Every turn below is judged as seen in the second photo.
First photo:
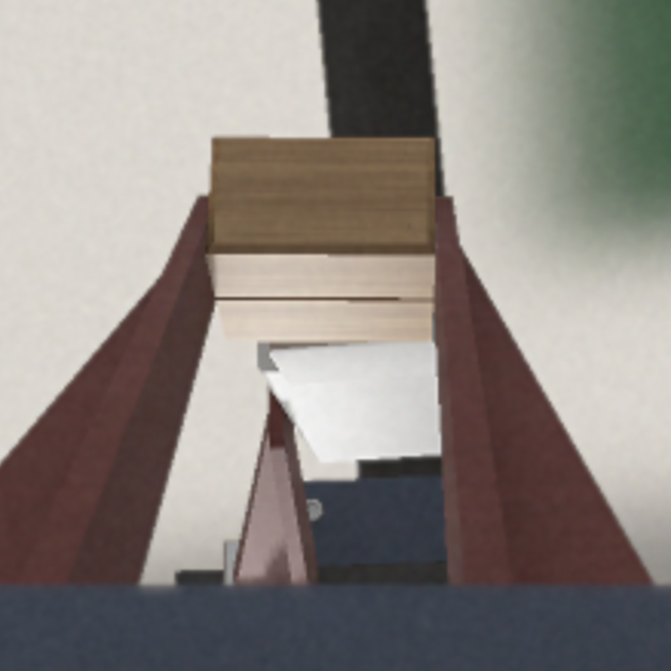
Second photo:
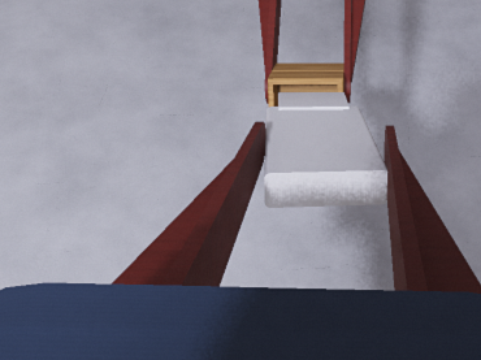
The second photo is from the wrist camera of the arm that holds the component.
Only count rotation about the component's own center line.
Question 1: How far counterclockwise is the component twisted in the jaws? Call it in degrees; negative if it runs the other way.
0
